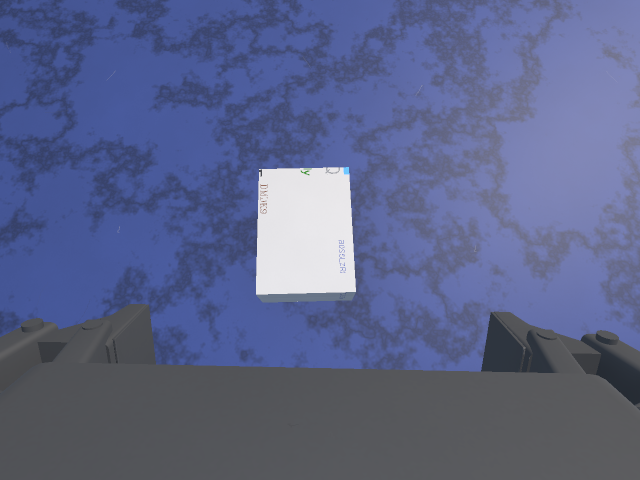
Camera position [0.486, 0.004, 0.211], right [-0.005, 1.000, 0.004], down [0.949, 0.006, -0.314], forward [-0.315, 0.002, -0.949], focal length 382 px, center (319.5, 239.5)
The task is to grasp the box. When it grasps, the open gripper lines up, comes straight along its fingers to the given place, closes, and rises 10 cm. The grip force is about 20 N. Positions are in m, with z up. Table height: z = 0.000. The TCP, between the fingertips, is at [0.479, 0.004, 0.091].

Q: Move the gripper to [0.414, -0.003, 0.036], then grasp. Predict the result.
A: The fingers miss it, and close on air.

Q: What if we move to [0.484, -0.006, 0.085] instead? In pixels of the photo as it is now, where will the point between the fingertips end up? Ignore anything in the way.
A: [286, 357]

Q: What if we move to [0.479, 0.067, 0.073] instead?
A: [497, 346]
